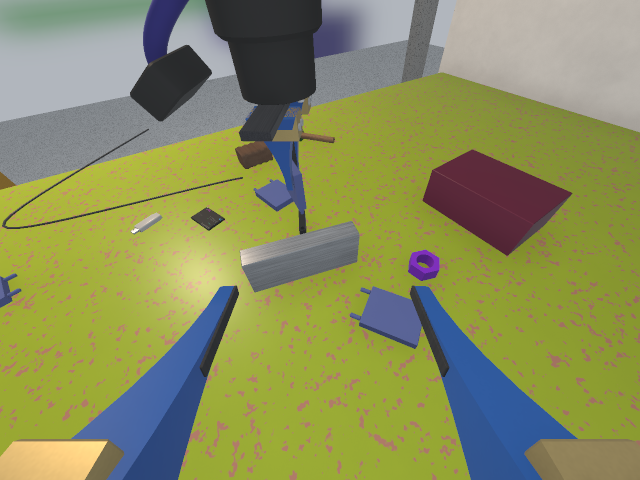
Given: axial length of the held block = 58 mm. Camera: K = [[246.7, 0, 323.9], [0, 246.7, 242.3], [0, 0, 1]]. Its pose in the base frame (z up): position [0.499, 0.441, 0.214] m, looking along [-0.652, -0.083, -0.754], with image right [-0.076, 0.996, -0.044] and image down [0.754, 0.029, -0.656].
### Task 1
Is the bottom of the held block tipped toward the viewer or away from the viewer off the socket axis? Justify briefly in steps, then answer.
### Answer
If it were straight, the held block would be seen about 50° from end-on
It's seen about 43° from end-on
Its top leans 50 - 43 = 7° toward the viewer, so its bottom points away from the viewer
Answer: Away

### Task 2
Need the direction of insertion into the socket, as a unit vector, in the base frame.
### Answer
[0.00, 0.00, -1.00]

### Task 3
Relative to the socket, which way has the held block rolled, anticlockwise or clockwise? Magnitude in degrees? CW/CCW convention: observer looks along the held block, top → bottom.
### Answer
21° anticlockwise

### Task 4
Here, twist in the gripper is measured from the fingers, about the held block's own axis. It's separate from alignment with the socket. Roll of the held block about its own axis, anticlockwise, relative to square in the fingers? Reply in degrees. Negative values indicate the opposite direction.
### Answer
32

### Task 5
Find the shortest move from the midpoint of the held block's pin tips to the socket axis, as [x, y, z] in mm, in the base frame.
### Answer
[9.0, 4.7, 0.0]

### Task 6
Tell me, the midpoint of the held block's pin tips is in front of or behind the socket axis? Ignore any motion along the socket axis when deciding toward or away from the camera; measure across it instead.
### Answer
Behind

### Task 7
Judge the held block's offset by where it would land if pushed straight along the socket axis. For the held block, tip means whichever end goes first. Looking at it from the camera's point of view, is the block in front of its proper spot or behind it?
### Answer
behind

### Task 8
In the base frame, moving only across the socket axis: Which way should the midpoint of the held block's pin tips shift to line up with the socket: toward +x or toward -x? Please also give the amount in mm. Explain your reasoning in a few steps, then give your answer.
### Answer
Move to the right ≈ 2.4 mm, along [-0.25, 0.97, 0.00]
Move away from the viewer ≈ -9.9 mm, along [-0.97, -0.25, 0.00]
x: 2.4 × -0.25 + -9.9 × -0.97 = 9.0 mm
Answer: 9.0 mm +x

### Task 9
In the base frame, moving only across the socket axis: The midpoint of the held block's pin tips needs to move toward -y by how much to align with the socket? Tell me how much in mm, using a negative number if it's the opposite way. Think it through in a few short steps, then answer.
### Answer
Move to the right ≈ 2.4 mm, along [-0.25, 0.97, 0.00]
Move away from the viewer ≈ -9.9 mm, along [-0.97, -0.25, 0.00]
y: 2.4 × 0.97 + -9.9 × -0.25 = 4.8 mm
Answer: -4.8
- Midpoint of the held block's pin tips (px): (297, 205)
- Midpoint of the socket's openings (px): (302, 219)
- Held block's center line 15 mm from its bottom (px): (295, 195)
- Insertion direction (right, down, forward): [0.04, 0.66, 0.75]
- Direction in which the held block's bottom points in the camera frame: [0.04, 0.56, 0.83]
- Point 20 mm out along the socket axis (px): (299, 206)
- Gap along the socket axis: 14.0 mm
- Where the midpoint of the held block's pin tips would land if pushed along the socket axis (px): (299, 214)
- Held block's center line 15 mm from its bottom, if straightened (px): (295, 194)
